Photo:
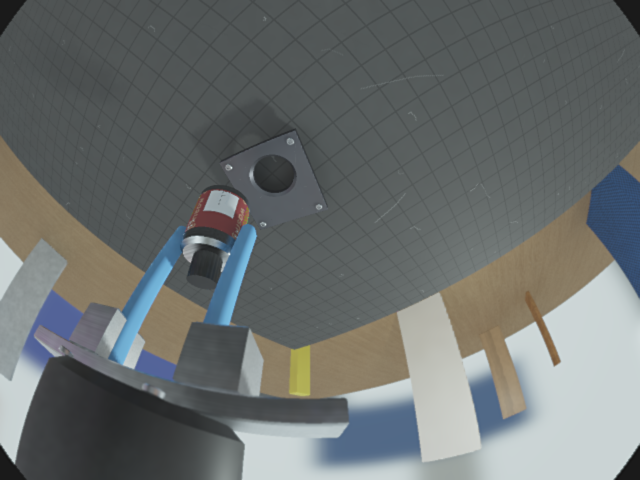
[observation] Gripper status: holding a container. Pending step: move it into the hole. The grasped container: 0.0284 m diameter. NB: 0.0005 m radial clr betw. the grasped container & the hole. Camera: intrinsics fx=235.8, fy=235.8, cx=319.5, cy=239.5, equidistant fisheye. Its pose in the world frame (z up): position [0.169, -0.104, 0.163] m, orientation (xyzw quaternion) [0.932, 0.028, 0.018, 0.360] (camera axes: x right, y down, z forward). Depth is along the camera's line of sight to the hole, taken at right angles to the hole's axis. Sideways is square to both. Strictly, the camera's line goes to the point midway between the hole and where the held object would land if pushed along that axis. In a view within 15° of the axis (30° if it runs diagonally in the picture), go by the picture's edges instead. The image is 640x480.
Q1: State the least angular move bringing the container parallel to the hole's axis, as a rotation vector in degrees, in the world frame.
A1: [-12, -1, 0]
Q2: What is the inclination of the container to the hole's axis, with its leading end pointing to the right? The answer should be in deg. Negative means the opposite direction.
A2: -6
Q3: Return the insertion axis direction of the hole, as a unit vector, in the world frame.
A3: [0.00, 0.00, -1.00]
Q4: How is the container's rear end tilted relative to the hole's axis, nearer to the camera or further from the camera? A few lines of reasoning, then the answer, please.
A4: Leading end at [225, 202]
30 mm back along its center line: [210, 249]
If it were straight, that would be at [206, 240]
The difference has a component of 7.8 px further from the camera
At about 1.46 px/mm, that's 7.8 / 1.46 = 5.3 mm
Its rear end leans asin(5.3 / 30) = 10° that way, so its leading end points nearer to the camera
=> further
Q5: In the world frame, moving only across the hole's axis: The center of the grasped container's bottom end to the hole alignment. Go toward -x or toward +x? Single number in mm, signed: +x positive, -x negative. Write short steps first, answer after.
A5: Move to the right ≈ 20.5 mm, along [0.90, -0.44, 0.00]
Move further from the camera ≈ -1.3 mm, along [-0.44, -0.90, 0.00]
x: 20.5 × 0.9 + -1.3 × -0.44 = 19.0 mm
=> 19.0
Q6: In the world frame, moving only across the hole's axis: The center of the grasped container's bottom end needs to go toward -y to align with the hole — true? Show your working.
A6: Move to the right ≈ 20.5 mm, along [0.90, -0.44, 0.00]
Move further from the camera ≈ -1.3 mm, along [-0.44, -0.90, 0.00]
y: 20.5 × -0.44 + -1.3 × -0.9 = -7.8 mm
=> yes
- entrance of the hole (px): [272, 176]
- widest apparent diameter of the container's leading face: 44 px
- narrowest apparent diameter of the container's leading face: 30 px
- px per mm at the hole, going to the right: 1.4
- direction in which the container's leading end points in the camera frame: [-0.01, -0.81, 0.59]
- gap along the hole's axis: 45.3 mm
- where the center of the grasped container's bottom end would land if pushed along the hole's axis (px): [245, 166]
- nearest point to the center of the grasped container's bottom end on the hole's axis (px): [260, 214]
